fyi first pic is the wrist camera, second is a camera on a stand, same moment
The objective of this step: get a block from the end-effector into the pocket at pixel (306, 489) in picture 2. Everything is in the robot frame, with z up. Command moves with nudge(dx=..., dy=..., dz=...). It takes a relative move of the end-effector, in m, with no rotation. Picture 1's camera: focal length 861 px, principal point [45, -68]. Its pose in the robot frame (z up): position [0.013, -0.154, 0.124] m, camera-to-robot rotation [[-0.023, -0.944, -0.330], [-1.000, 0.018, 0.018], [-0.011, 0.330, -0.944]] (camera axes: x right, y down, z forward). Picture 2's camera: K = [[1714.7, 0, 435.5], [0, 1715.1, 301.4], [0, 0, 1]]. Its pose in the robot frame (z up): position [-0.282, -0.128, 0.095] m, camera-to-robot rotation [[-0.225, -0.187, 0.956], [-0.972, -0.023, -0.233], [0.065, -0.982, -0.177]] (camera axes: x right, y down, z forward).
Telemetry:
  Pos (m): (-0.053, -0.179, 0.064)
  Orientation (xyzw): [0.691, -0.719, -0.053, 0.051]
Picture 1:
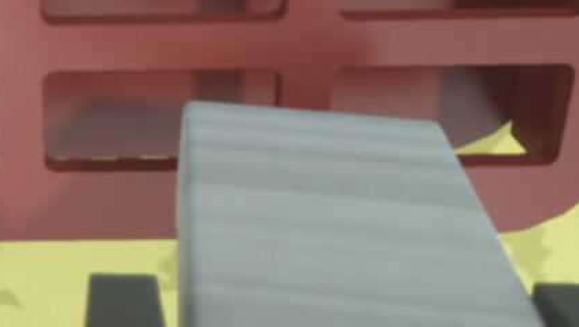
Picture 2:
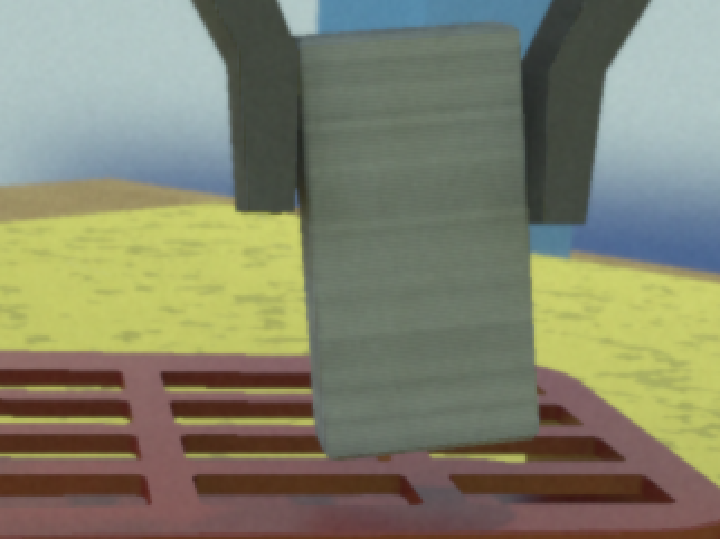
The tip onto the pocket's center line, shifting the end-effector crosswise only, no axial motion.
nudge(dx=0.001, dy=0.017, dz=0.000)
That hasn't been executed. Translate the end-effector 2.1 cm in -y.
nudge(dx=0.000, dy=-0.021, dz=0.000)
